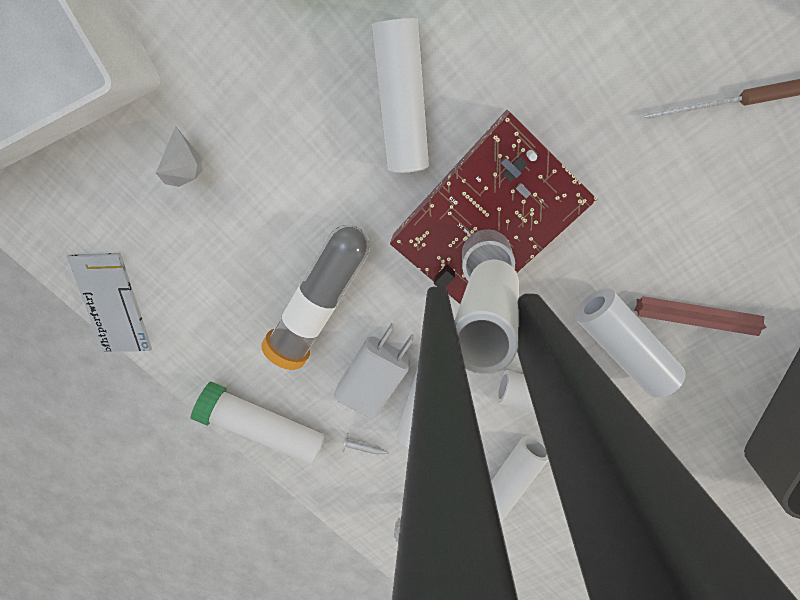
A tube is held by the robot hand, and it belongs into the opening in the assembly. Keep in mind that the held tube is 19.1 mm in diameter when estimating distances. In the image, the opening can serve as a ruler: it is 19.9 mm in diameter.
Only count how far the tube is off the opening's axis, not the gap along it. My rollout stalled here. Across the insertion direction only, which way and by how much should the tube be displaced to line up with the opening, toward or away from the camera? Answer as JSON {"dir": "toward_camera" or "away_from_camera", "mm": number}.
{"dir": "away_from_camera", "mm": 3.1}

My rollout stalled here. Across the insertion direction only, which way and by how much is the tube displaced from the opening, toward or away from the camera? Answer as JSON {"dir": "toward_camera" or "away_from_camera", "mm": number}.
{"dir": "toward_camera", "mm": 3.1}

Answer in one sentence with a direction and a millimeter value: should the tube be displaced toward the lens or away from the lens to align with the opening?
It should be displaced 3.1 mm away from the lens.

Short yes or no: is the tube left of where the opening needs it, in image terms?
No

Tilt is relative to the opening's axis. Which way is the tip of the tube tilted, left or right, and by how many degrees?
Right, 6 degrees

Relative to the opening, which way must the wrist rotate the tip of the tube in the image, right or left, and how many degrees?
Left, 6 degrees

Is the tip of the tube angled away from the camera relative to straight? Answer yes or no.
yes

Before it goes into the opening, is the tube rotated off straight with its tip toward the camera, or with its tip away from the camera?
It's rotated with its tip away from the camera.

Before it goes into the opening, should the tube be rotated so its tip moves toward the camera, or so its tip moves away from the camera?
It should be rotated so its tip moves toward the camera.
